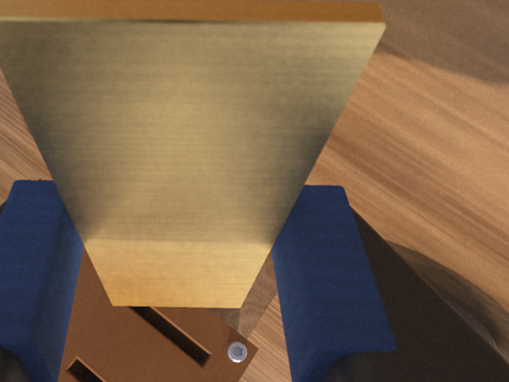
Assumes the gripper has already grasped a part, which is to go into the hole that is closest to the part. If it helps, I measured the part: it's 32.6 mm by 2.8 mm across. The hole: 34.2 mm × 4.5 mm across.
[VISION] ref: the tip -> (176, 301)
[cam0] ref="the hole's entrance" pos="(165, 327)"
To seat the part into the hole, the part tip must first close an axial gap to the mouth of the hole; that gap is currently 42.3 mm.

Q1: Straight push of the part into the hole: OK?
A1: No. Swing the part's tail end 4.1° right and 3.1° down in the image, pivoting on its tip. Turn it 35.9° clockwise, as seen from its tail end. Then slide it straight in.

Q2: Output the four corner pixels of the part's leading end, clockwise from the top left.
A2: (113, 294), (239, 297), (240, 308), (112, 305)

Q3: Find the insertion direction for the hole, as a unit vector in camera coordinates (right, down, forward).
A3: [-0.08, 0.45, 0.89]

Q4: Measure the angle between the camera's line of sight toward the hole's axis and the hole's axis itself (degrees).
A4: 8.6

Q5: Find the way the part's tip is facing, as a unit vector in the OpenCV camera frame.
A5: [0.00, 0.50, 0.87]

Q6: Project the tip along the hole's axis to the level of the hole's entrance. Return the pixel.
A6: (166, 326)
